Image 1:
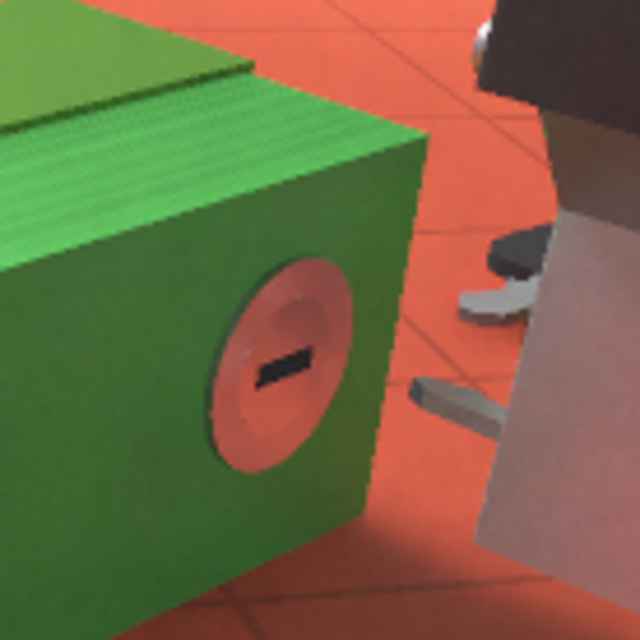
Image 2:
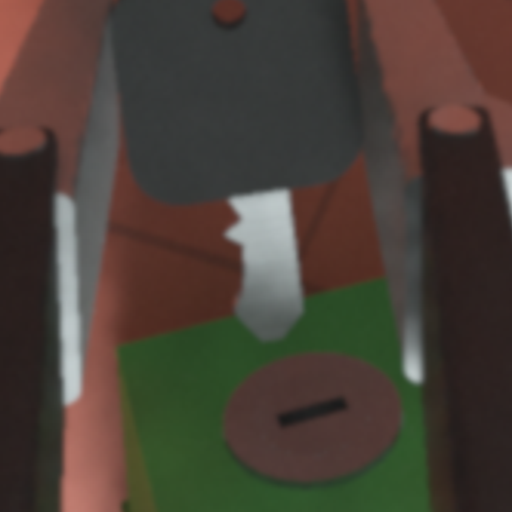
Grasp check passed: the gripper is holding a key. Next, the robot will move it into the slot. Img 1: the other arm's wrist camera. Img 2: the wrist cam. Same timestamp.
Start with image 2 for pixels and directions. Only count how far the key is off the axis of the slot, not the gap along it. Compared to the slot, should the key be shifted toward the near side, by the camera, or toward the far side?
Toward the far side, 2.3 mm.
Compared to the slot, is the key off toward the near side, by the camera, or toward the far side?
Toward the near side, 2.3 mm.
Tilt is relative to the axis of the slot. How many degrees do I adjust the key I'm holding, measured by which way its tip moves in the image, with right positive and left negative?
-3.1°
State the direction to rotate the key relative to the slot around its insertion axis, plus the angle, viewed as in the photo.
counterclockwise, 13.4°
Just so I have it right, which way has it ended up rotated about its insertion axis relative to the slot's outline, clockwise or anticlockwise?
Clockwise
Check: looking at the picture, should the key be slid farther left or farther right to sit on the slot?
Farther right
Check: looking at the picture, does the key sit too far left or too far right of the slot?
Too far left
